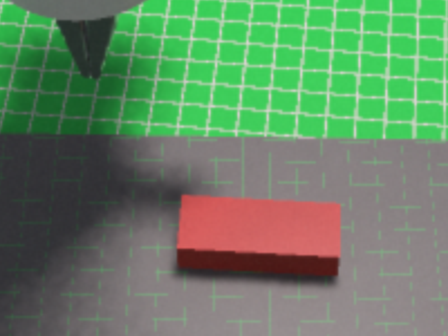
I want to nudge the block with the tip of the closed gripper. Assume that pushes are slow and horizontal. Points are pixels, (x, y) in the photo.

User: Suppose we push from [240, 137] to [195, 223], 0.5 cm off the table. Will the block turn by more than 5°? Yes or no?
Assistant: Yes

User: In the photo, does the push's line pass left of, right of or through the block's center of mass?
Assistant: Left of it

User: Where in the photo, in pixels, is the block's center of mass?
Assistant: [259, 235]

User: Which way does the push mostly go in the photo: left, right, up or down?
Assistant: down
